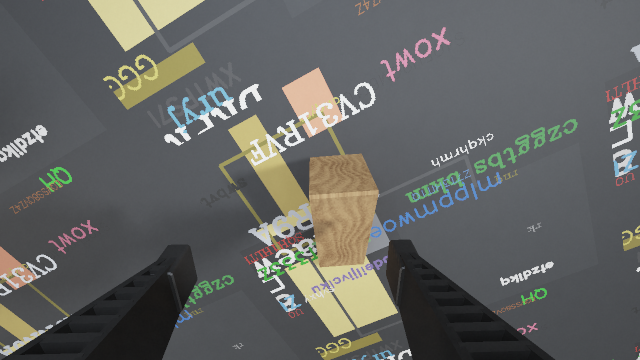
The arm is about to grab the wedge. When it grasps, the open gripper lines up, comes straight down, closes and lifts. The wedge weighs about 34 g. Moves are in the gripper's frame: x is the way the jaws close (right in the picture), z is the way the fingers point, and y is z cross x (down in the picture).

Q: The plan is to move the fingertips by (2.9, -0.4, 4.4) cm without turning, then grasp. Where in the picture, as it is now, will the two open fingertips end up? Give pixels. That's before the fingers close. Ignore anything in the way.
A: (276, 201) and (421, 198)

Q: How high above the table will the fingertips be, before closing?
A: 1.8 cm

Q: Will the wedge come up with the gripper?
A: Yes.

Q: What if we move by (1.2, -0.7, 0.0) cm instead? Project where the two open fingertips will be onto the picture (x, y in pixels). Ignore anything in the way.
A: (221, 246) and (418, 242)

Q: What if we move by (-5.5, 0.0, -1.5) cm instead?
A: (22, 294) and (243, 288)

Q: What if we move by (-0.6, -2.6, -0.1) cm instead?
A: (162, 208) and (376, 204)
